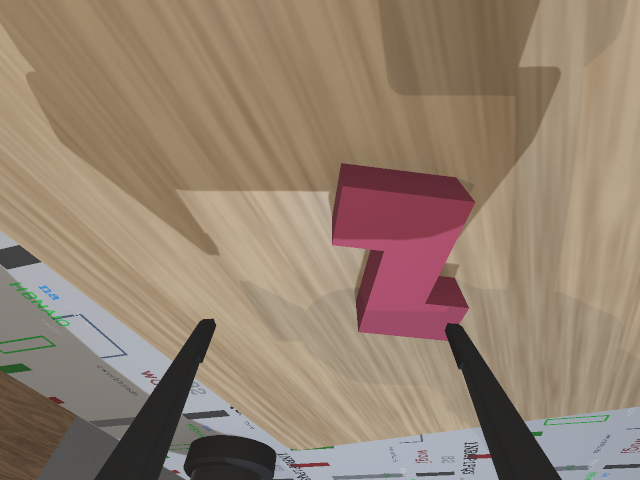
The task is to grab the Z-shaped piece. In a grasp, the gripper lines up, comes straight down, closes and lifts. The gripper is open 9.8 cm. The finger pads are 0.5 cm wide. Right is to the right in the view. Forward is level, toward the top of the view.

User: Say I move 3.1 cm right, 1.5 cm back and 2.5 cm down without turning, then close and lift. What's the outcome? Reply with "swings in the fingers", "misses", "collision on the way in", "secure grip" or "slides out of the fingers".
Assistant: secure grip

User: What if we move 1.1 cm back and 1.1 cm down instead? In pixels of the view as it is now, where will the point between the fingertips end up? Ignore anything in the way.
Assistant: (328, 319)

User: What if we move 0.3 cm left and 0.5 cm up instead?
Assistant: (321, 333)

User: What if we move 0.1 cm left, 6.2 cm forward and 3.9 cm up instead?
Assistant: (328, 288)

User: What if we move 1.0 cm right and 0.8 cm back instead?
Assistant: (351, 336)

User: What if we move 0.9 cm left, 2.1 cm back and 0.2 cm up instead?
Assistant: (309, 356)
